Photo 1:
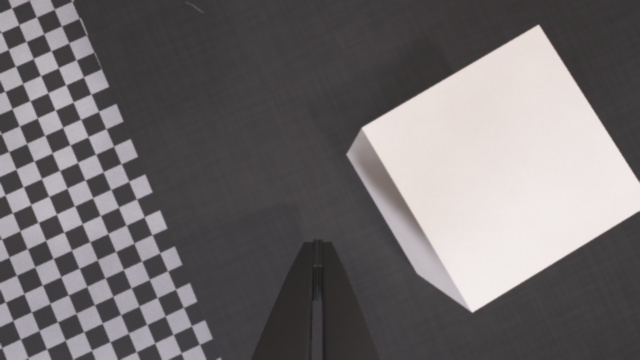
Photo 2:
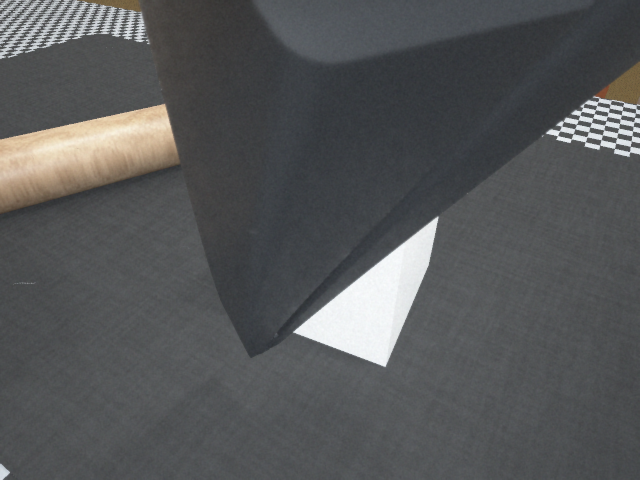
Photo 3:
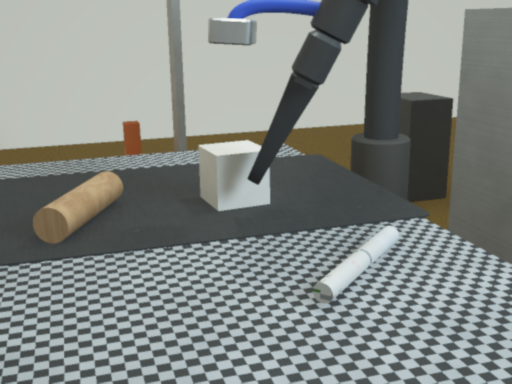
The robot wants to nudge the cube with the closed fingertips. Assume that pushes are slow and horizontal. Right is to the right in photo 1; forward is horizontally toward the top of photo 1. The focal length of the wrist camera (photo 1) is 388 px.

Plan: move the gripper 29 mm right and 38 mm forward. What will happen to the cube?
It slides, and turns clockwise by about 20° (seen from above).
